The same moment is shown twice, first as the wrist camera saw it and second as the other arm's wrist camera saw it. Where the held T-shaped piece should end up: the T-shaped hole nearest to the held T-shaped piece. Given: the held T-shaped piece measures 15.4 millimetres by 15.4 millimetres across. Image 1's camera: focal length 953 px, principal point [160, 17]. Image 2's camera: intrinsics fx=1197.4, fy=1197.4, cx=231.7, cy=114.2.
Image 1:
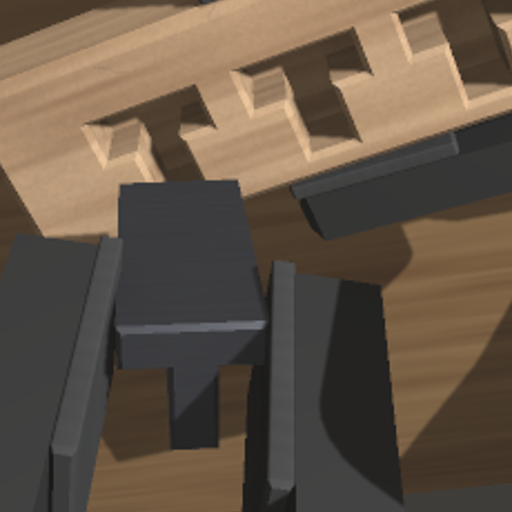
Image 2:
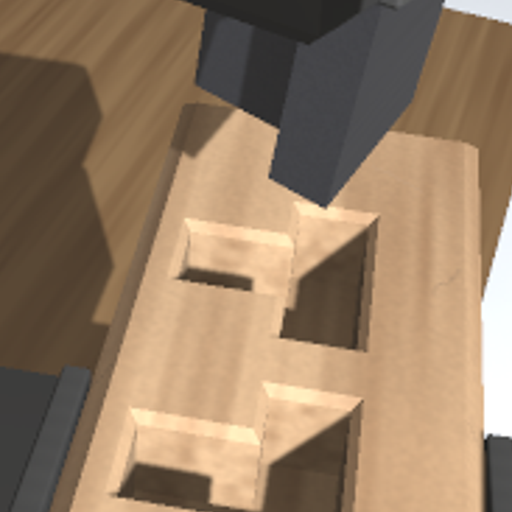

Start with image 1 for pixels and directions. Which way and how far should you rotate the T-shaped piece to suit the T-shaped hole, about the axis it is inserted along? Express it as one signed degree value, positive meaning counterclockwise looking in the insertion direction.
+22°
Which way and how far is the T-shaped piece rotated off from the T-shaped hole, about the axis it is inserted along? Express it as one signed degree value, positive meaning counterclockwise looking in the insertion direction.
-22°
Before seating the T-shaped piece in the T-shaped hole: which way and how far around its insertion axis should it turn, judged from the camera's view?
counterclockwise 22°
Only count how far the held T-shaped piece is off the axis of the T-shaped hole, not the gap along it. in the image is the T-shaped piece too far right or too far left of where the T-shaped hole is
too far right
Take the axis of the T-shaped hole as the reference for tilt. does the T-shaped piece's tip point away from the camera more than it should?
yes
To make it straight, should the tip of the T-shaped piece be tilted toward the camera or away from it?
The tip should be tilted 8° toward the camera.
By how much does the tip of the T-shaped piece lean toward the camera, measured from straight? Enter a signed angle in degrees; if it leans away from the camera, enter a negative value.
-8°
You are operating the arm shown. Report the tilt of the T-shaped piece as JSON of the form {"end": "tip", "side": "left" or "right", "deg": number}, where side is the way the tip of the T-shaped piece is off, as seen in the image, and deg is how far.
{"end": "tip", "side": "left", "deg": 4}
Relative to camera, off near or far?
Near
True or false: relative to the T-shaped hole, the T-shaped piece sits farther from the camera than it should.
False
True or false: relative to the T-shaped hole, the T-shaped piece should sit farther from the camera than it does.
True
